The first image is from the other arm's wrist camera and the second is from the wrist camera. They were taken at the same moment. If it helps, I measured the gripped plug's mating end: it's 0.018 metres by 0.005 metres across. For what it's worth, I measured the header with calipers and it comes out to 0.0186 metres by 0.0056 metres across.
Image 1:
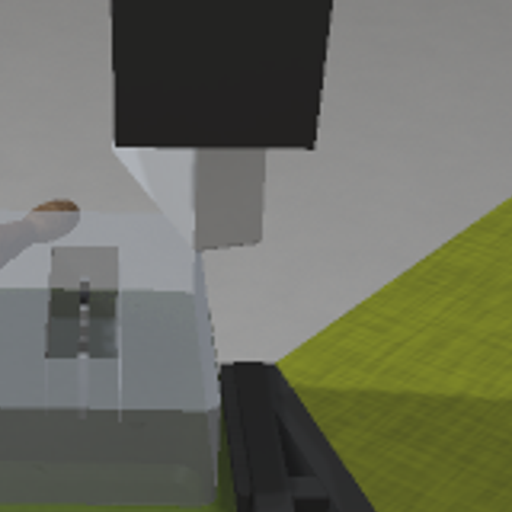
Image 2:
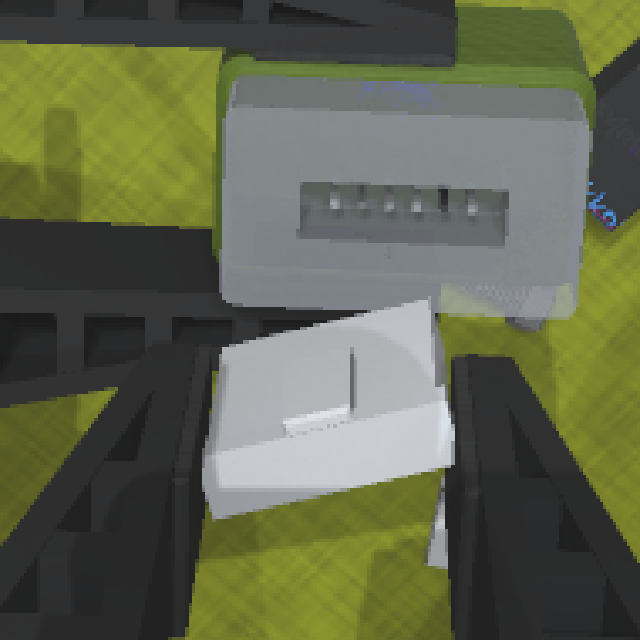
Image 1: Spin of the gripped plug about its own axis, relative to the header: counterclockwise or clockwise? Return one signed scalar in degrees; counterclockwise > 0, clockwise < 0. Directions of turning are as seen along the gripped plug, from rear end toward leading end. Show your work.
Across its leading end, its midline runs from [150, 200] to [214, 193]
Matched to the header, that would run from [148, 196] to [216, 197]
So it's rolled about 17° counterclockwise
Answer: 17

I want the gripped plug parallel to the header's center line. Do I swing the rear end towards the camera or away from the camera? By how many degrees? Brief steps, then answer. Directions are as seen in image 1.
If it were straight, the gripped plug would be seen about 66° from end-on
It's seen about 66° from end-on
Its rear end leans 66 - 66 = 0°
Answer: 0°

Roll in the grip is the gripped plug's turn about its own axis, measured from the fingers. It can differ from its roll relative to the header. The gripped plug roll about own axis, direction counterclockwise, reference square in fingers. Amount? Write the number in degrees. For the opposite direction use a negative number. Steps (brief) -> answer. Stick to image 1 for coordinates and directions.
Across its leading end, its midline runs from [150, 200] to [214, 193]
Square in the fingers, that would run from [148, 196] to [216, 197]
So it's rolled about 17° counterclockwise
Answer: 17

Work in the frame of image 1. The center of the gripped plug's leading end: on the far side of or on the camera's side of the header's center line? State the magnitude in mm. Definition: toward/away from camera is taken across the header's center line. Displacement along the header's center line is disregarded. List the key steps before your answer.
Image 1: leading end at [182, 197], header at [84, 298]
Image 2: leading end at [333, 346], header at [403, 214]
Let g be the gap along the axis, d the offset away from image 1's camera, and s the offset to the right in image 1
s ≈ 7.2 mm
In image 1 it looks 7.5 mm out along the axis: 0.89 g + 0.46 d - 0.01 s = 7.5
In image 2 it looks -6.3 mm across the axis (right is positive): 0.99 d - 0.12 s = -6.3
Solving: g = 11.3 mm, d = -5.5 mm
Answer: Camera's side, 5.5 mm
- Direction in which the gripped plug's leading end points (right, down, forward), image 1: [-0.02, 0.95, 0.30]
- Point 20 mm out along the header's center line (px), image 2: [407, 325]
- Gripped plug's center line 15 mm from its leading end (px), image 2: [329, 446]
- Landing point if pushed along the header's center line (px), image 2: [336, 283]
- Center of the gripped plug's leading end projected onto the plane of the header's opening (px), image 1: [177, 336]

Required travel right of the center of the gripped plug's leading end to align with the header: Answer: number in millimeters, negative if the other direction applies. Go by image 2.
6.0
